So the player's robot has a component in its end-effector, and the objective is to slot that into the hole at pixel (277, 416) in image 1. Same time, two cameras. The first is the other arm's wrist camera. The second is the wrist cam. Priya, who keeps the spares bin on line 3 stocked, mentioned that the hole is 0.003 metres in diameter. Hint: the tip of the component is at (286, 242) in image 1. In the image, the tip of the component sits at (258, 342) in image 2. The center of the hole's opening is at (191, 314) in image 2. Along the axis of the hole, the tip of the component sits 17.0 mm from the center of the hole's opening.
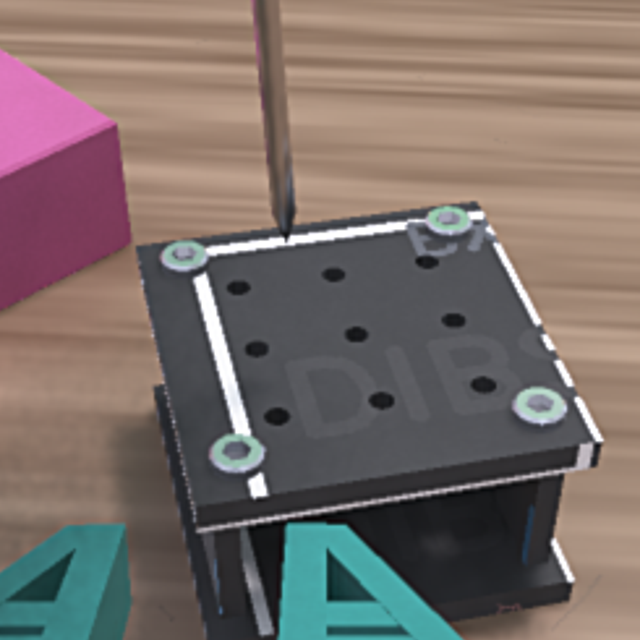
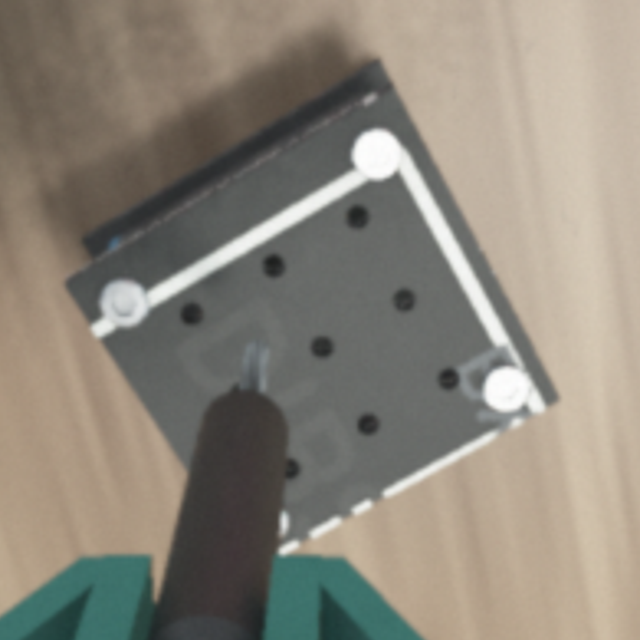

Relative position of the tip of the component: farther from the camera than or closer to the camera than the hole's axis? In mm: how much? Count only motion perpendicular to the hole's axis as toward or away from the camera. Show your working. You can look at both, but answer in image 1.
Image 1: leading end at (286, 242), hole at (277, 416)
Image 2: leading end at (258, 342), hole at (191, 314)
Let g be the gap along the axis, d the offset away from image 1's camera, and s the offset to the right in image 1
s ≈ 1.6 mm
In image 1 it looks 18.2 mm out along the axis: 0.74 g + 0.67 d = 18.2
In image 2 it looks 8.0 mm across the axis (right is positive): 0.88 d + 0.48 s = 8.0
Solving: g = 17.2 mm, d = 8.2 mm
Answer: Farther, 8.2 mm
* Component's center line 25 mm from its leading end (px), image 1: (267, 17)
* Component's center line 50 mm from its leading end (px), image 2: (236, 484)
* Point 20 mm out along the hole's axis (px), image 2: (185, 361)
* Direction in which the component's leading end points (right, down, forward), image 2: [-0.02, -0.39, 0.92]
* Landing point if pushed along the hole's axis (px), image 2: (258, 303)
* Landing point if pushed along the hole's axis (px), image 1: (289, 367)
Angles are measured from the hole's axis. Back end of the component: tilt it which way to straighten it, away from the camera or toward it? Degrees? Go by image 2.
Away from the camera, 2°
